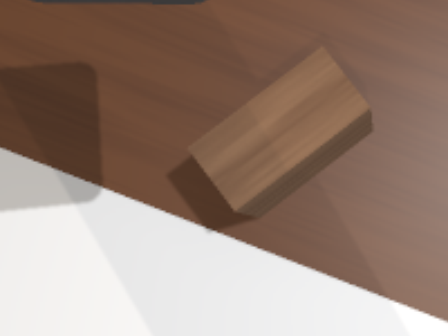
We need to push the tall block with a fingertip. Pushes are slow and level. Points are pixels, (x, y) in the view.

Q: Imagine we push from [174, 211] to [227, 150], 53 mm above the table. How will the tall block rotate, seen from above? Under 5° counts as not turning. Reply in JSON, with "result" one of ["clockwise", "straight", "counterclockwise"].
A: {"result": "clockwise"}
